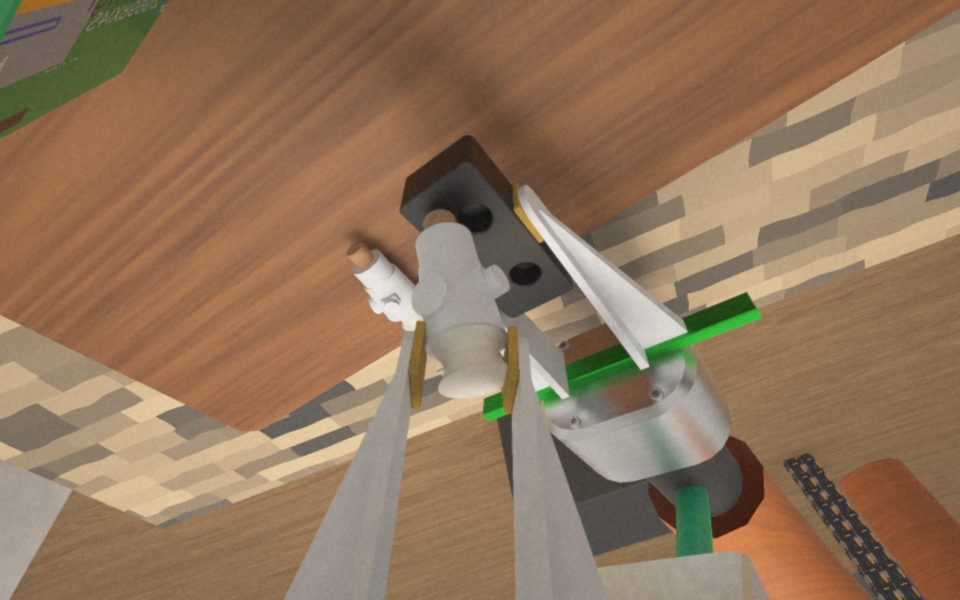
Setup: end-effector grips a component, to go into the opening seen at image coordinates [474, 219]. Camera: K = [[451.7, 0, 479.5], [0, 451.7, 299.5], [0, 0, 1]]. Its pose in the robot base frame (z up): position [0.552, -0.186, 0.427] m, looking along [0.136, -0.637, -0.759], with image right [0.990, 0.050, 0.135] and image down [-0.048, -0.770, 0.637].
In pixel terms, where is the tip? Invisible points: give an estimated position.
x=438, y=220
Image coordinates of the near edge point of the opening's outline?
x=476, y=204
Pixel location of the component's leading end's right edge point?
x=453, y=219
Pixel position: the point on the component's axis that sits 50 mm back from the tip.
x=475, y=377
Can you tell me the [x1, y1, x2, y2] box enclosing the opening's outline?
[457, 204, 492, 233]
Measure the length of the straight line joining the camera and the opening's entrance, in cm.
13.4 cm
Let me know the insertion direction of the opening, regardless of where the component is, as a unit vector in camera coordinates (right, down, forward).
[-0.01, -0.72, 0.70]
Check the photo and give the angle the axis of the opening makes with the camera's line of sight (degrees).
35.8°
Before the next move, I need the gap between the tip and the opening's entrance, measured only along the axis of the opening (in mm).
1.3 mm
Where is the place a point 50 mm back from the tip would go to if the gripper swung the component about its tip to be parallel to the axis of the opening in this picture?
x=425, y=362
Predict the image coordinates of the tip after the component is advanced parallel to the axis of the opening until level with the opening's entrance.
x=439, y=218
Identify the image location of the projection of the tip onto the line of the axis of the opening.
x=474, y=222
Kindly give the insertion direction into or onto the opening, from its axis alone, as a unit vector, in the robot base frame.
[0.12, 0.11, -0.99]
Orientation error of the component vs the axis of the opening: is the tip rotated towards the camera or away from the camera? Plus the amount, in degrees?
towards, 9.3°
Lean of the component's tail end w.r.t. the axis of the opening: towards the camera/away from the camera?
away
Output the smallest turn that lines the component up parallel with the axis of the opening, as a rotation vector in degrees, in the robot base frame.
[-9, -13, -2]
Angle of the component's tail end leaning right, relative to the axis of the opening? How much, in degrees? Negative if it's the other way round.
12.7
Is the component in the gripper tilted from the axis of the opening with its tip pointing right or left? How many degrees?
left, 12.7°
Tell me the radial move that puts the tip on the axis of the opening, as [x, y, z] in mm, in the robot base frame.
[10.3, -0.1, 1.2]
